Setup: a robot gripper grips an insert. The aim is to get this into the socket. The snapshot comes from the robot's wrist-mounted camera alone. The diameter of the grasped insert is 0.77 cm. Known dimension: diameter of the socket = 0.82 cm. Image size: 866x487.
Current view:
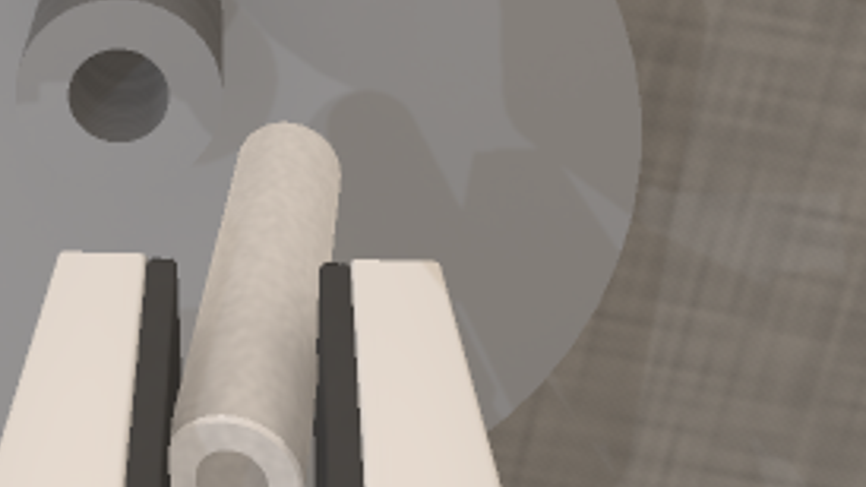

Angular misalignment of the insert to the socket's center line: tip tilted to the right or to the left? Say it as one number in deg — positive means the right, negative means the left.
10
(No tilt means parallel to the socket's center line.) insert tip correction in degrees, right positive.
-10
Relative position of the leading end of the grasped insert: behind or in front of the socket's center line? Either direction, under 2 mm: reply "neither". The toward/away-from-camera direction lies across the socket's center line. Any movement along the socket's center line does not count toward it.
neither
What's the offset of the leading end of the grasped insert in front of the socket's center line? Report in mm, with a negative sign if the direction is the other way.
-0.3
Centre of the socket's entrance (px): [118, 96]
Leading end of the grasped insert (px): [288, 170]
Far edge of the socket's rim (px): [117, 142]
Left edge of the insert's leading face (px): [237, 163]
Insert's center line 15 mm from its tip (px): [261, 321]
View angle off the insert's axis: 35°
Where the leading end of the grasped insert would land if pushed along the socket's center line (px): [282, 103]
